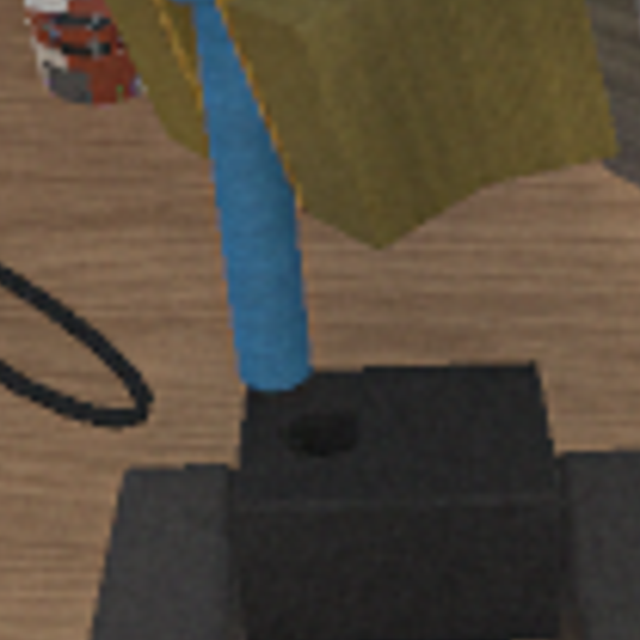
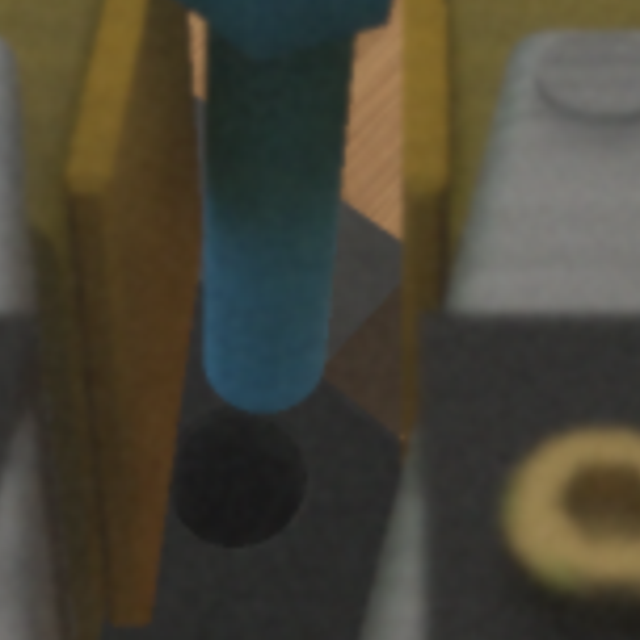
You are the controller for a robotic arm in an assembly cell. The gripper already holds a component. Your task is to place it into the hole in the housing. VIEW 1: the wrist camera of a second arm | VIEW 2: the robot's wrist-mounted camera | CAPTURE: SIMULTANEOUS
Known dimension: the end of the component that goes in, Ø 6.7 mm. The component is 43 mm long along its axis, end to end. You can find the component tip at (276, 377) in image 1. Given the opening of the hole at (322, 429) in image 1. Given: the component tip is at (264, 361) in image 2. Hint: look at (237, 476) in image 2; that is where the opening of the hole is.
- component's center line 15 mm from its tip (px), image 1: (258, 226)
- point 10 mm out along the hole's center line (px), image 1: (316, 337)
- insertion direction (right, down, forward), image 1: [0.02, 0.88, 0.48]
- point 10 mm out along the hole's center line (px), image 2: (230, 396)
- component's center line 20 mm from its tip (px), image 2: (274, 166)
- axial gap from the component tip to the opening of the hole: 7 mm
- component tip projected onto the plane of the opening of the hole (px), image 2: (267, 415)
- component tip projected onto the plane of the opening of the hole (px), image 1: (281, 437)
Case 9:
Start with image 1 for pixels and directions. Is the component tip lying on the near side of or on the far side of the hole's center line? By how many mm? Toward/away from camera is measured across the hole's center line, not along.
1 mm to the near side
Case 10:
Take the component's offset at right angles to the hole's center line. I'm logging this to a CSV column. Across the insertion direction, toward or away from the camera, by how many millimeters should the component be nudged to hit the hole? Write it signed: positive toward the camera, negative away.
-1
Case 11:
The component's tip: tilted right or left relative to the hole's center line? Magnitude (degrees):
1.8° right
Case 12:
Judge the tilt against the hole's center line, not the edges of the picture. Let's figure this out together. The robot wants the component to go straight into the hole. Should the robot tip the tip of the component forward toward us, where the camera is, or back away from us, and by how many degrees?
Back away from us, 2.4 degrees.
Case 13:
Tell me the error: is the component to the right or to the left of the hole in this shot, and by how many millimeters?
To the left, 4 millimeters
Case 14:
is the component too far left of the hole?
yes
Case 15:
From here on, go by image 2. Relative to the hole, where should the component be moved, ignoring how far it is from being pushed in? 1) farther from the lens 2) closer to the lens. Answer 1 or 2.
2
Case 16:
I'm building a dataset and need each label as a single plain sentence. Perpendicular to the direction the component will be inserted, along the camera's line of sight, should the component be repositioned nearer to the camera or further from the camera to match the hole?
It should be repositioned nearer to the camera.
